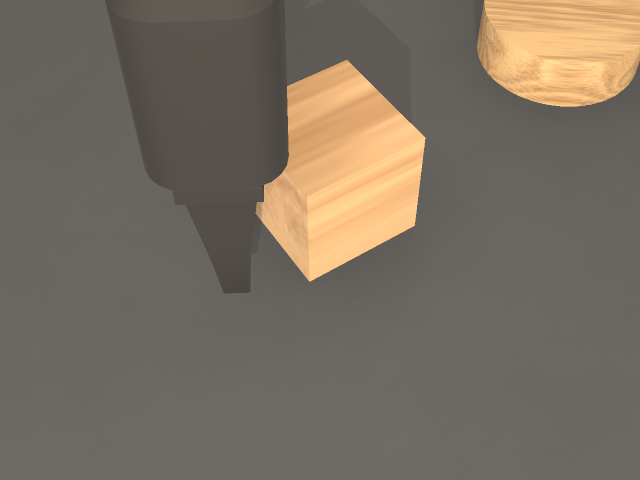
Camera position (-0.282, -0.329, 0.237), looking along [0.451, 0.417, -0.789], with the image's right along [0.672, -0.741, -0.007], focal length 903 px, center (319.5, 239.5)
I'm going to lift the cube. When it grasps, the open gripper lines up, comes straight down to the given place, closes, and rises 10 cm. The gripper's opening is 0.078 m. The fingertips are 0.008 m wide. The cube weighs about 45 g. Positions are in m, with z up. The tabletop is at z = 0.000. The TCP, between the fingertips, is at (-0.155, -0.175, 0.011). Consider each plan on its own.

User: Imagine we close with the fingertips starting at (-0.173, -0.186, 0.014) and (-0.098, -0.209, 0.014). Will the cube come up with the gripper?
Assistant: Yes

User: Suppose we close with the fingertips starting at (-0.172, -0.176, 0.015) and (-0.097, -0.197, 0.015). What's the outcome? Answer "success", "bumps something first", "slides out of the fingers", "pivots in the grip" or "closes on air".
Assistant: success

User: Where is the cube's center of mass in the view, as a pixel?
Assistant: (328, 170)

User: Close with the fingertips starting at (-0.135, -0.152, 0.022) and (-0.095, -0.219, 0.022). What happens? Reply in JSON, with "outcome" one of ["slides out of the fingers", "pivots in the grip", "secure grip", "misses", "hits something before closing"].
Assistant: {"outcome": "slides out of the fingers"}

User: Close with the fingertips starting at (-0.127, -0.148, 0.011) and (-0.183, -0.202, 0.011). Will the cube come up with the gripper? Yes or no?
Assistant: No

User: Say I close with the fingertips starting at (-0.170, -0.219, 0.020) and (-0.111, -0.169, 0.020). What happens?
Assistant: It's held firmly, and lifts cleanly.

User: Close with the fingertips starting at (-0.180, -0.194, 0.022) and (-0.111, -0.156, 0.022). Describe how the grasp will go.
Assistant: It slips out as the fingers close.

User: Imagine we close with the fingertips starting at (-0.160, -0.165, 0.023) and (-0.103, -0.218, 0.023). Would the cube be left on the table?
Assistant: No.

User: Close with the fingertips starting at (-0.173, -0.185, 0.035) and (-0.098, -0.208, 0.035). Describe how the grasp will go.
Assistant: It's held firmly, and lifts cleanly.
